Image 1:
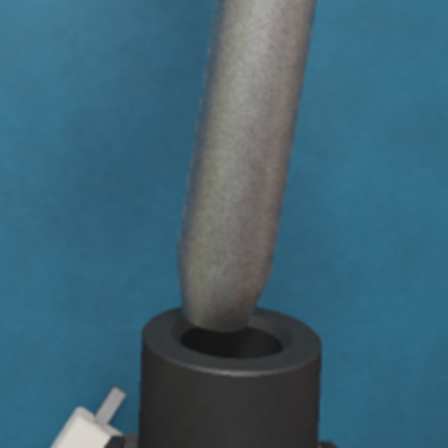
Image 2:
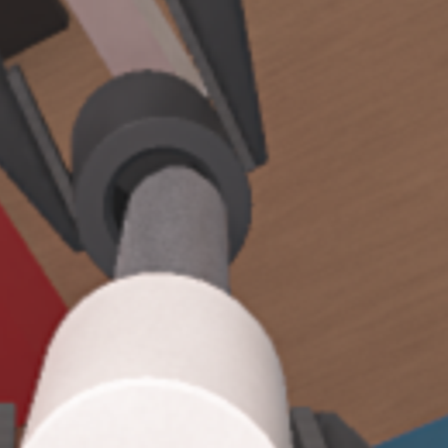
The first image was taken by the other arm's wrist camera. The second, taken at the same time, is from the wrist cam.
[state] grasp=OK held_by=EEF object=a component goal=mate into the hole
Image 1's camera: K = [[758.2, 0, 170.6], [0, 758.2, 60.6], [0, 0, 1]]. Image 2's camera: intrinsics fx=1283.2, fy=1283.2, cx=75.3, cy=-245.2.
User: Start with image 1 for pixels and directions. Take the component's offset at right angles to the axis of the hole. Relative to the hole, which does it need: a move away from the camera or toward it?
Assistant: away
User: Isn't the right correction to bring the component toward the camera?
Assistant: No
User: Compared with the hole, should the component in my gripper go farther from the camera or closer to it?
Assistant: It should go farther from the camera.
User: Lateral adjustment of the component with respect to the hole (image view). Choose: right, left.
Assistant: Right
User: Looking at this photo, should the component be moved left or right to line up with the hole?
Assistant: It should be moved right.
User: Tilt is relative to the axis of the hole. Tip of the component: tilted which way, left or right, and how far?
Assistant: 6.9° to the left
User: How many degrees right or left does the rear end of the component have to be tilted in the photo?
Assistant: 6.9° left.
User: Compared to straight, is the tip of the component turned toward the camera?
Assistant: No
